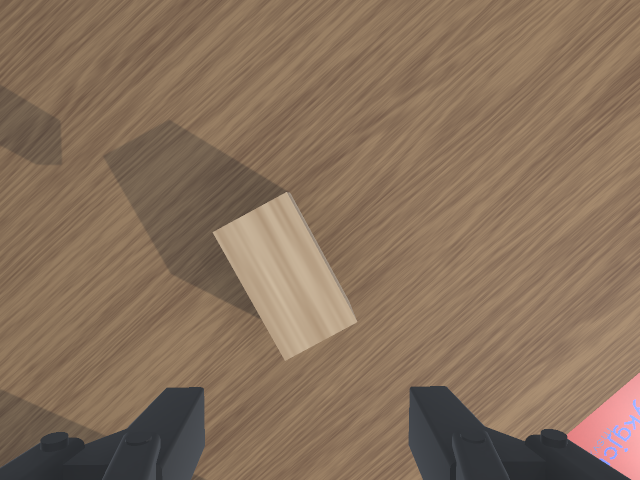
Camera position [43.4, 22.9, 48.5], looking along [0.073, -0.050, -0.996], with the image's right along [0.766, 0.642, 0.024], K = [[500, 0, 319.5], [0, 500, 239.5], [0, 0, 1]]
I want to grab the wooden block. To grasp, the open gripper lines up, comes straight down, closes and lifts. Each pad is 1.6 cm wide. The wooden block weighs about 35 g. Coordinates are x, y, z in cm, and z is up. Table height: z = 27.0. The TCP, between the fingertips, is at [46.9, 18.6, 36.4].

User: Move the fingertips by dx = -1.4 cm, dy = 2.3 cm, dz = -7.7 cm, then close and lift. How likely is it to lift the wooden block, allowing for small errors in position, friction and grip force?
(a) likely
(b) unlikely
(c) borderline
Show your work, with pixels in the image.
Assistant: Open fingertips: [253, 268] and [381, 268]
Their height above the table: 1.7 cm
Way in: a finger hits the wooden block at [247, 256].
Answer: b
